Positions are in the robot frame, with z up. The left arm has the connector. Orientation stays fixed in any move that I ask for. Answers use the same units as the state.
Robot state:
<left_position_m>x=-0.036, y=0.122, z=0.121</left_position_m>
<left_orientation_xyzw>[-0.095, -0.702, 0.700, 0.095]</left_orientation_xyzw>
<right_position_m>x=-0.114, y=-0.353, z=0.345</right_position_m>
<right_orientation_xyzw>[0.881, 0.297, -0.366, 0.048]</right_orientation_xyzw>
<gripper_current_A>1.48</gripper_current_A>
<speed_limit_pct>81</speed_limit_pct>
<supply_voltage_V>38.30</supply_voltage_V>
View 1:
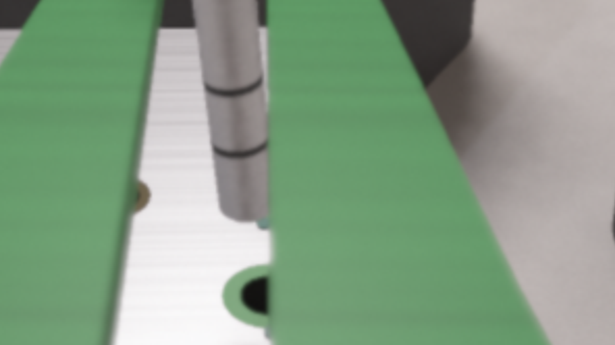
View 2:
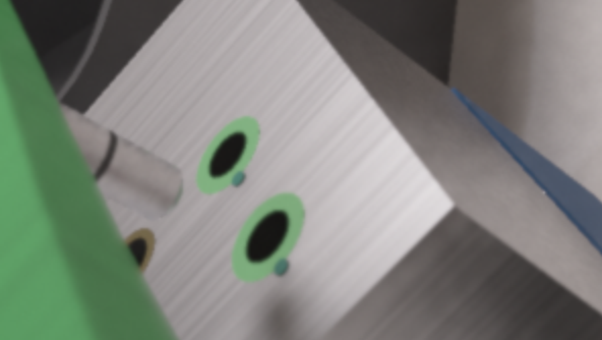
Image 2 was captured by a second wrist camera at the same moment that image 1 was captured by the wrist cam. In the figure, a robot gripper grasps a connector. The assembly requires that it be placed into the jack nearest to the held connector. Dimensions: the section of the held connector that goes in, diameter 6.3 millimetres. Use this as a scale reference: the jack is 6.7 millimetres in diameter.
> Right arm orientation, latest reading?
[0.881, 0.297, -0.366, 0.048]
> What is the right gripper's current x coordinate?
-0.114 m
